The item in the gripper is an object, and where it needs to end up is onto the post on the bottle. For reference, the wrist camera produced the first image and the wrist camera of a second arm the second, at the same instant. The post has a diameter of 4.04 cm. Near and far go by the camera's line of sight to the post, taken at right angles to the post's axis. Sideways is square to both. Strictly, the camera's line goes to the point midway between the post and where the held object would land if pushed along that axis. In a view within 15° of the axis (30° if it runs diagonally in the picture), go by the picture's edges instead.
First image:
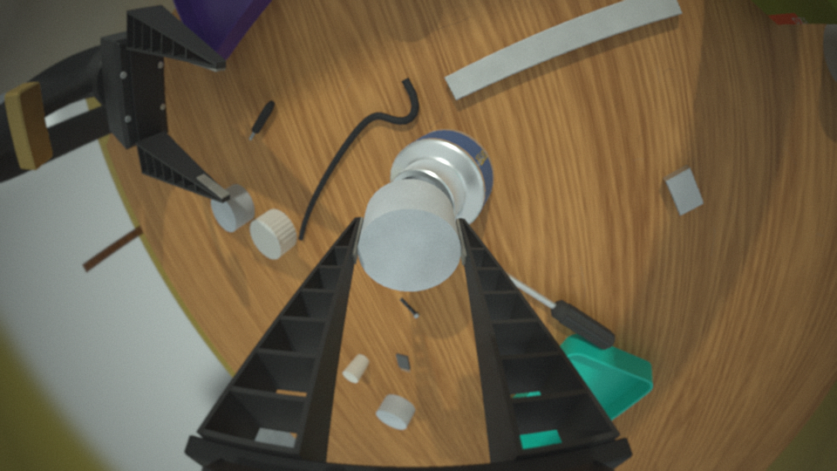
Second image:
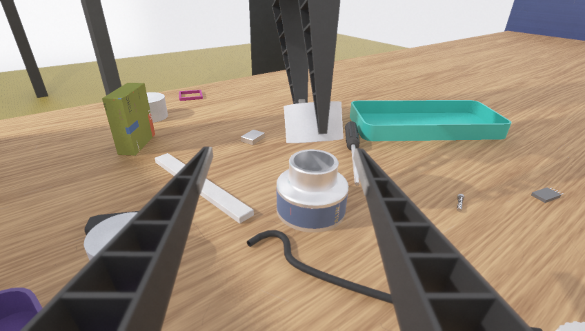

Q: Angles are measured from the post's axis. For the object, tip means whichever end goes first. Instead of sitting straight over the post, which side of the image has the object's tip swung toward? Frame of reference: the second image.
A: Right
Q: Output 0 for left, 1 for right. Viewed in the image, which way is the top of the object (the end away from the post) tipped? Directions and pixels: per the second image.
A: 0
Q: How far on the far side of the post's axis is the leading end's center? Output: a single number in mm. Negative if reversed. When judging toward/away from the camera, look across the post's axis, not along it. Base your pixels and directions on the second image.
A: +2
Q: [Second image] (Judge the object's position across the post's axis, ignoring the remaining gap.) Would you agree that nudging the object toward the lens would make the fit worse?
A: No
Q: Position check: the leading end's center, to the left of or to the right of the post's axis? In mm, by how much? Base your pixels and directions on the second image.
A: 0 mm
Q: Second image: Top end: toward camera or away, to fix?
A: toward
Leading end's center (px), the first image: x=409, y=219
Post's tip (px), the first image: x=419, y=204
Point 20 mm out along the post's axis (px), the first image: x=403, y=220
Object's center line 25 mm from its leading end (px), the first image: x=409, y=249
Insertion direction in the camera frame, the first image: [0.41, -0.49, 0.77]
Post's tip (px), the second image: x=313, y=160
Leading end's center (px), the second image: x=314, y=140
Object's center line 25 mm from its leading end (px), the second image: x=312, y=109
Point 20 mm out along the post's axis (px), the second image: x=315, y=138
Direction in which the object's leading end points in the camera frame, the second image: [0.07, 0.99, 0.11]
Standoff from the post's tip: 17 mm
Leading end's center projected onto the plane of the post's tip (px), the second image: x=313, y=159
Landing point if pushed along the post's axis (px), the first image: x=422, y=205
